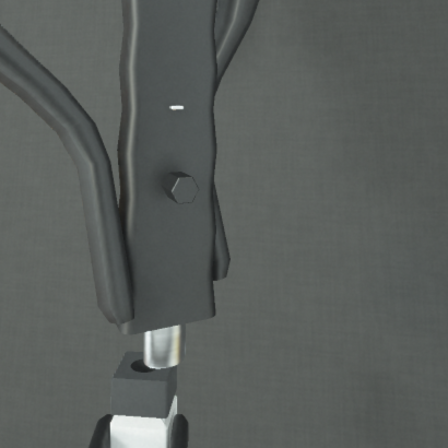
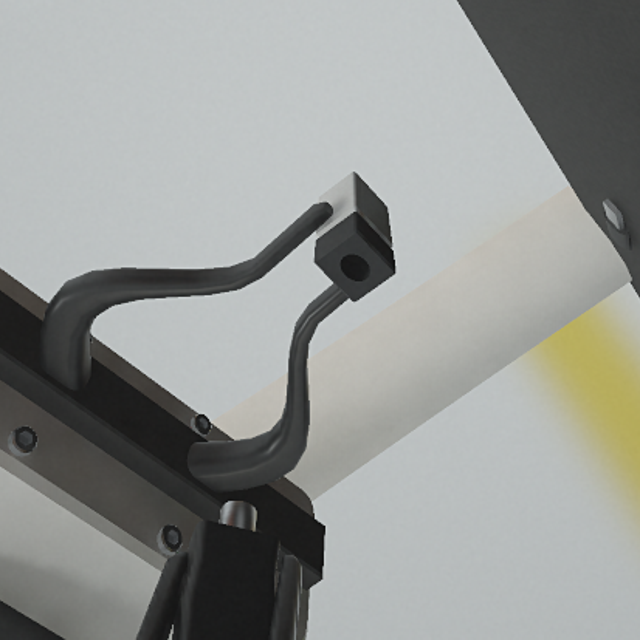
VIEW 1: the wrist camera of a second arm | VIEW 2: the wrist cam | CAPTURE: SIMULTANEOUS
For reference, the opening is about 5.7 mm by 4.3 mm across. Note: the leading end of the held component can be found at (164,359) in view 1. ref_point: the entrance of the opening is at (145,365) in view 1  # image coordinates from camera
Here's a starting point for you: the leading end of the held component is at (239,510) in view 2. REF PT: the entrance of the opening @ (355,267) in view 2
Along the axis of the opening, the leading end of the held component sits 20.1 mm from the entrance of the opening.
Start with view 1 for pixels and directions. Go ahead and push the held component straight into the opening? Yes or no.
No. Turn the held component 30° clockwise, as seen from its rear end. Move the held component 3 mm left and 33 mm away from the camera. Then guide it straight in.
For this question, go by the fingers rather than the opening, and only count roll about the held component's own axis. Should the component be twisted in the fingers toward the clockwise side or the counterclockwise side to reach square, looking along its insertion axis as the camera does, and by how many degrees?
the counterclockwise side, 19 degrees
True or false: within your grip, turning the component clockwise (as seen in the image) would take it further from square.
True
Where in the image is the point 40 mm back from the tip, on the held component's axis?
(169,43)
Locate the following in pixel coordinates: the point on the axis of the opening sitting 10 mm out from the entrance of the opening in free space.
(145,312)
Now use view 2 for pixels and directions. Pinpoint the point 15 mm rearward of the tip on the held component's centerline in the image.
(225,613)
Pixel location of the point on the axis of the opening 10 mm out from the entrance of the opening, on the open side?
(356,305)
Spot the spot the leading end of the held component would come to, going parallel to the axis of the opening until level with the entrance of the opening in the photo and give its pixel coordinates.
(255,408)
